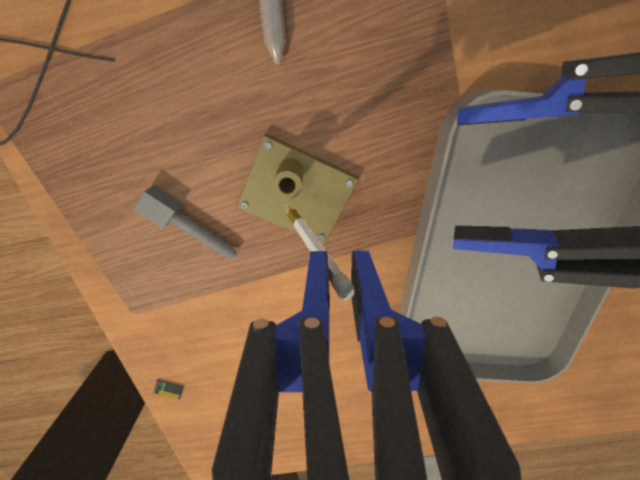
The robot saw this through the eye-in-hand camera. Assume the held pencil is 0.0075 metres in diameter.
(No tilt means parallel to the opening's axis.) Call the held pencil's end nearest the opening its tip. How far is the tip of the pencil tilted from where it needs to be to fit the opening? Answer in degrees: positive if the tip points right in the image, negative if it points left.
-17°
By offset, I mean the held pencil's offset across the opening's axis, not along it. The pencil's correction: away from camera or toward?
Toward the camera.
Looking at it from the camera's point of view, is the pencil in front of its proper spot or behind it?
behind
